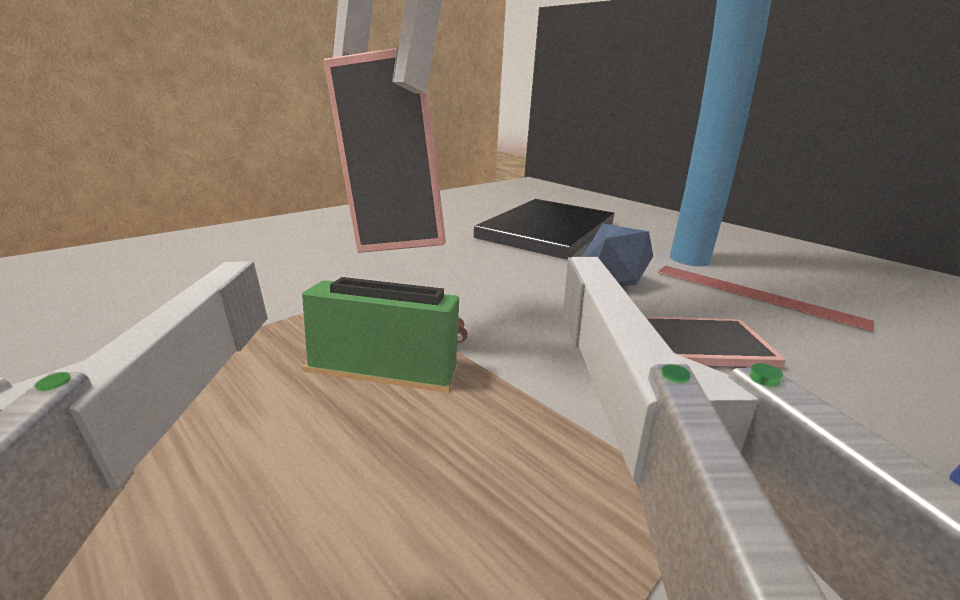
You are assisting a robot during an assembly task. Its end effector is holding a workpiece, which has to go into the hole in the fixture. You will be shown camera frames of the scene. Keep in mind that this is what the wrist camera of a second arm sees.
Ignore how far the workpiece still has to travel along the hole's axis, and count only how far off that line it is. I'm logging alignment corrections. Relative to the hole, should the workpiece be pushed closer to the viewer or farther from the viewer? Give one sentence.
It should be pushed closer to the viewer.

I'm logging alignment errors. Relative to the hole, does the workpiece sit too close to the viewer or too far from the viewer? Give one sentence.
It sits too far from the viewer.

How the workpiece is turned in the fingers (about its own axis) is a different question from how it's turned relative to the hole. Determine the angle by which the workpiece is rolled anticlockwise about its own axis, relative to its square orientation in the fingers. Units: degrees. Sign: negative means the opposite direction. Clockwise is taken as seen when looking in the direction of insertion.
30

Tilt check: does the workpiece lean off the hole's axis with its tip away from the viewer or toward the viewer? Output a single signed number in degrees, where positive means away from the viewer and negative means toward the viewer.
-6

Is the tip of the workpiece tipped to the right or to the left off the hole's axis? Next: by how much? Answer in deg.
right, 9°

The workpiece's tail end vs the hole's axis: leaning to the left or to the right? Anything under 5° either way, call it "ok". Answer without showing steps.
left

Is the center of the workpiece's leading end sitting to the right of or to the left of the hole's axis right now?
right

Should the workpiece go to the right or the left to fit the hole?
It should go to the left.

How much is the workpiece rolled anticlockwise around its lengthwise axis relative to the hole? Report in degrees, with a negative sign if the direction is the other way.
4

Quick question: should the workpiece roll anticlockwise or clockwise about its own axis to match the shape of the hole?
clockwise

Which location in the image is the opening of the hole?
(387, 286)

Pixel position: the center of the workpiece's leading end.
(401, 248)

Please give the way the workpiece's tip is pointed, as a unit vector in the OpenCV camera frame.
[0.11, 0.96, 0.26]

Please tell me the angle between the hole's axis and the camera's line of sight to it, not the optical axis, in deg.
71°

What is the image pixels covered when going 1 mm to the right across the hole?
1.6

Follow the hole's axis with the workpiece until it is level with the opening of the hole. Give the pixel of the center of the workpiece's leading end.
(401, 274)
